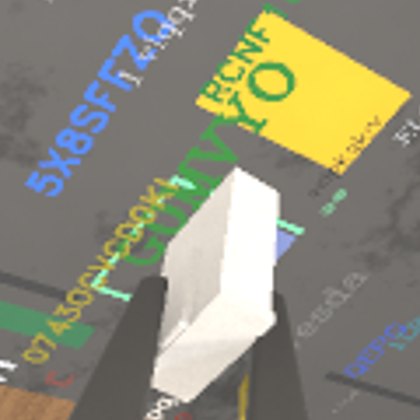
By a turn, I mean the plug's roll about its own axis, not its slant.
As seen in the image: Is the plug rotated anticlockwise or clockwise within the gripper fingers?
clockwise

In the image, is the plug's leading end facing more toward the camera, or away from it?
away

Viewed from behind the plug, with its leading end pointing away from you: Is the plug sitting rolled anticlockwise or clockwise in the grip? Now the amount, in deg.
28° clockwise
